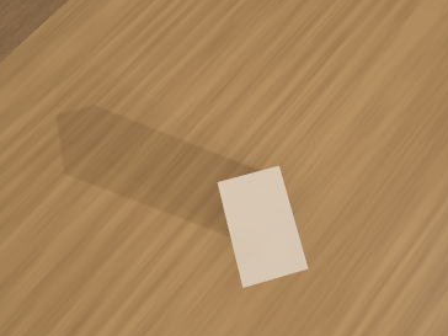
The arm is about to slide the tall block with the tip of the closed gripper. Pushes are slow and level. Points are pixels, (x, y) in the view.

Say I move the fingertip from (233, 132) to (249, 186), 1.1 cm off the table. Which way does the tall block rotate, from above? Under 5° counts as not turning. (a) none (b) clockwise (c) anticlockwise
a
